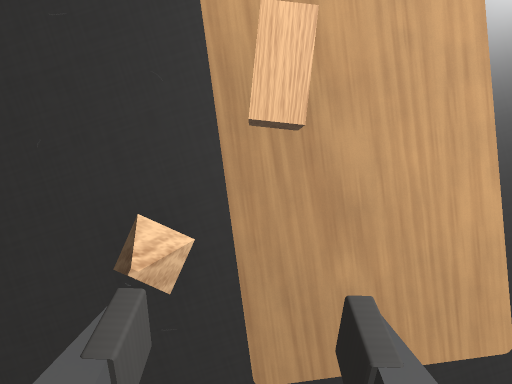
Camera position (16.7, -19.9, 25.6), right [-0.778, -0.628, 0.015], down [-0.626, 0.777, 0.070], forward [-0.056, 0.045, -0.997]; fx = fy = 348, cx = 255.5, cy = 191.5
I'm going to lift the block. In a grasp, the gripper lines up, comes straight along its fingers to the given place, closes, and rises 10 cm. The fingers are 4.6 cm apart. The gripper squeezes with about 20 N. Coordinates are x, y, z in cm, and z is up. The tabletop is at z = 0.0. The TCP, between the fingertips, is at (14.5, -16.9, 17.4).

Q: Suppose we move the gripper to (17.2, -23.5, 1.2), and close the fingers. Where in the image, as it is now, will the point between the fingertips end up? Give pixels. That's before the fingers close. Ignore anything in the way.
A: (277, 122)

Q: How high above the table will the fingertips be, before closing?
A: 1.2 cm

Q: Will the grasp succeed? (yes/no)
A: yes

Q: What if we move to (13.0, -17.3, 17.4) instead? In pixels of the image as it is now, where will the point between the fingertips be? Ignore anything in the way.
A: (303, 346)

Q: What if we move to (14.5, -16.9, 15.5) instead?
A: (245, 292)

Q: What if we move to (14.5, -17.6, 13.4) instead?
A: (259, 255)

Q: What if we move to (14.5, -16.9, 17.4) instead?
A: (244, 320)

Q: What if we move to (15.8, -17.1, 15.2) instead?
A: (215, 256)

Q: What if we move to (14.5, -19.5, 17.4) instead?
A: (313, 237)
